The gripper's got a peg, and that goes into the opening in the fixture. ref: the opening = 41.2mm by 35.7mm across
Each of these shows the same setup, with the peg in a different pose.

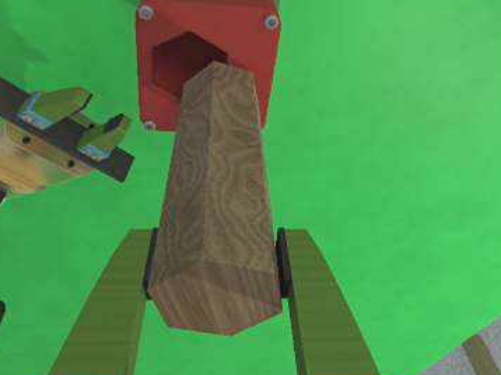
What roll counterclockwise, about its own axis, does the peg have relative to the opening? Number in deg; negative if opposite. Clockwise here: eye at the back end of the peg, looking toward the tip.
16

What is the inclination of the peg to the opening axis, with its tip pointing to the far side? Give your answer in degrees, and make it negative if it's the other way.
0
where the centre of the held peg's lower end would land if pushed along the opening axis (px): (222, 91)

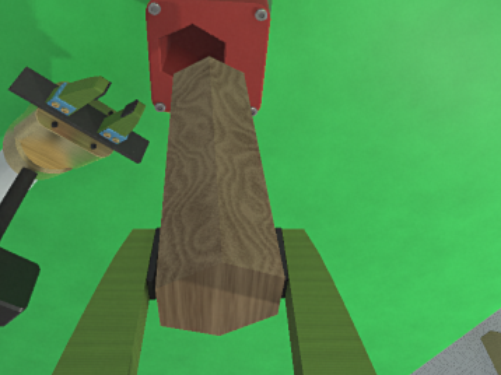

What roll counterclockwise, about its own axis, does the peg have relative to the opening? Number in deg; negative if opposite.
1

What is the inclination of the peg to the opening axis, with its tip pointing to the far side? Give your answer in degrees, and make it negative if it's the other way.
-1
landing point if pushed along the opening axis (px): (212, 58)

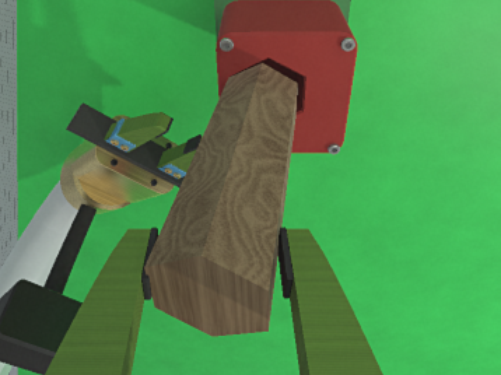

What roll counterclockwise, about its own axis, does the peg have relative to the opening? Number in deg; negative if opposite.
1

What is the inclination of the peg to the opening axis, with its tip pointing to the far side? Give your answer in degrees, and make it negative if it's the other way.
1
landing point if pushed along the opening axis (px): (262, 93)

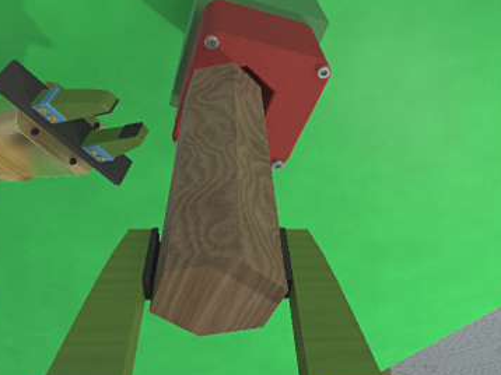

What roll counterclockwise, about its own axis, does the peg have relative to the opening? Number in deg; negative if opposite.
-1

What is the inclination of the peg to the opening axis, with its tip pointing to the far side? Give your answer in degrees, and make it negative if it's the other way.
0
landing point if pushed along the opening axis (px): (222, 93)

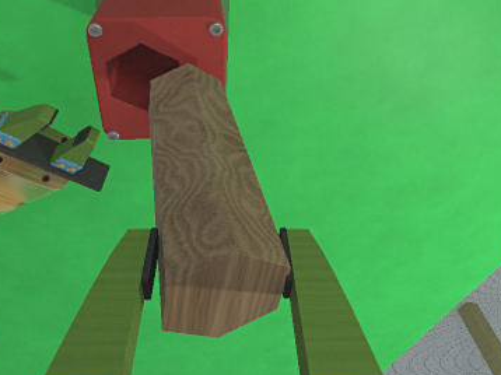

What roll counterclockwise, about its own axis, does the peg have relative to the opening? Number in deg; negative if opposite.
-6

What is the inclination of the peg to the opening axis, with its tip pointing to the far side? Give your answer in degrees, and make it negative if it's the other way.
2
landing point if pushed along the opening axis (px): (185, 83)

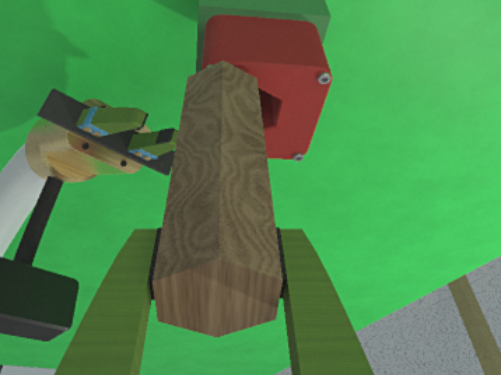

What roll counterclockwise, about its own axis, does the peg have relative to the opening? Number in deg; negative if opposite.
3

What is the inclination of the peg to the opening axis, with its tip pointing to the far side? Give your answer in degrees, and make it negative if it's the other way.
9
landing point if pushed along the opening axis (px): (222, 87)

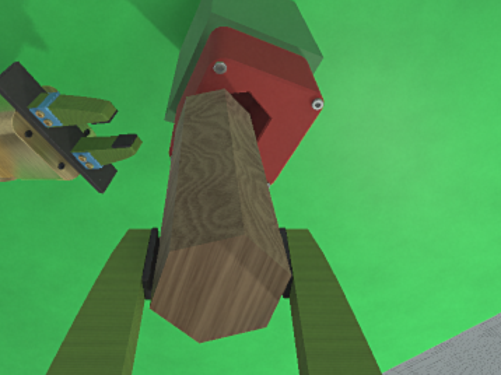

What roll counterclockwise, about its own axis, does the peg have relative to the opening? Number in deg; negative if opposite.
5

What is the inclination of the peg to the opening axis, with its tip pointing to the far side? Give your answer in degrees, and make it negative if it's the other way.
10
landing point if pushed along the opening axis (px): (213, 113)

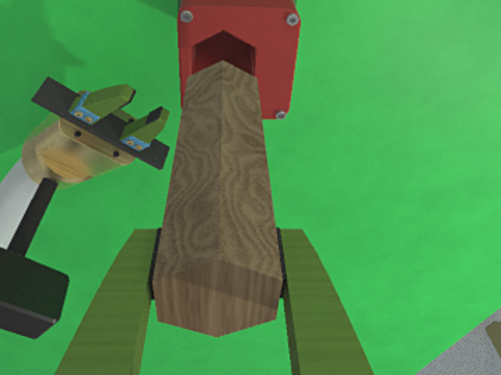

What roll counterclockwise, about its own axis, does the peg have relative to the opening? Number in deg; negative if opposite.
0

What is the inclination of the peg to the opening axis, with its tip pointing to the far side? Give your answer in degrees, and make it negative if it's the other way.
0
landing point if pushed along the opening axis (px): (222, 63)
